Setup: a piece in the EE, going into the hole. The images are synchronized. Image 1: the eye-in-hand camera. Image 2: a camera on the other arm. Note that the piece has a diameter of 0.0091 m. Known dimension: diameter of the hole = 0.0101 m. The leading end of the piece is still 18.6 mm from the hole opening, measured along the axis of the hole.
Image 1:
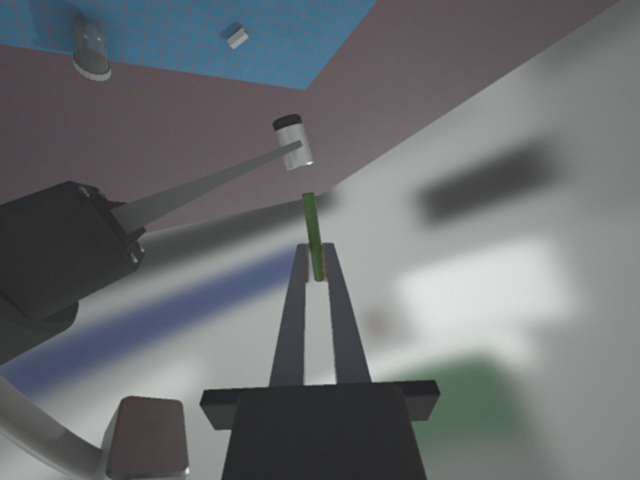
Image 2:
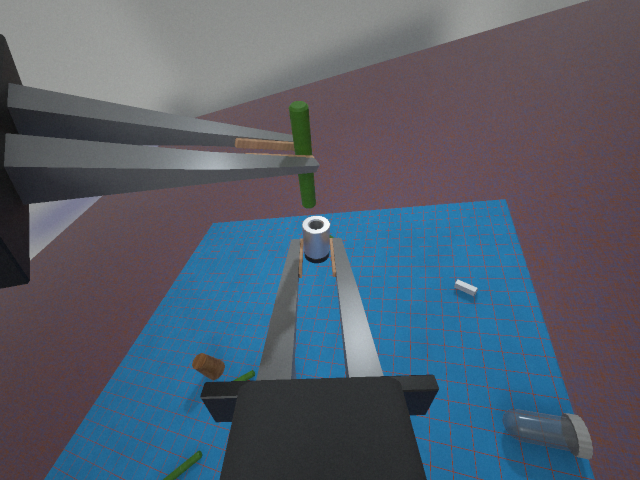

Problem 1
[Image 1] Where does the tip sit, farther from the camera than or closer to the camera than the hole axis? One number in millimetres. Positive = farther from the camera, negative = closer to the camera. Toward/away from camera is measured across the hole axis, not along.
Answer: -4.6

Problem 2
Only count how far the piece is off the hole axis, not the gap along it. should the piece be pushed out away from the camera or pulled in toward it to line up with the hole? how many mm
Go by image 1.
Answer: pushed out away from the camera, 4.6 mm

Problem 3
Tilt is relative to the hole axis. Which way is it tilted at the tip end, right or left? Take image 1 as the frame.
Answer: right

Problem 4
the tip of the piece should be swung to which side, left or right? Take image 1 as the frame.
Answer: left

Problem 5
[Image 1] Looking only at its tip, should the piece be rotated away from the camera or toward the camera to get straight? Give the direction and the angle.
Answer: Toward the camera, 7°

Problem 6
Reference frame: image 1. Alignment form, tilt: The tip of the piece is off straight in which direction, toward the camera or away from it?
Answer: The tip is off straight by 7° away from the camera.
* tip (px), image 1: (307, 192)
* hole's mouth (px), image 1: (300, 166)
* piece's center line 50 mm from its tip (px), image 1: (317, 261)
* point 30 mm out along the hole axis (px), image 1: (312, 207)
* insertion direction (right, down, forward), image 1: [-0.28, -0.92, -0.28]
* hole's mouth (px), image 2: (316, 224)
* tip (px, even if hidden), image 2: (309, 204)
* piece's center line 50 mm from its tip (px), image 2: (301, 134)
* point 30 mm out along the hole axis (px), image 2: (315, 187)
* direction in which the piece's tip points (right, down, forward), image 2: [0.04, 0.58, 0.81]
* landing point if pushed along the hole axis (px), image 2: (310, 226)
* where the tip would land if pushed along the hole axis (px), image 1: (300, 166)

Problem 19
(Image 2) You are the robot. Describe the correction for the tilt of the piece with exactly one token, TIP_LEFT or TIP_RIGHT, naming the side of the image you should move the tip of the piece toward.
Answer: TIP_LEFT

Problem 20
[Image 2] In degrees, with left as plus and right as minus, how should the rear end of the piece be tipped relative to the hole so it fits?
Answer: -2°
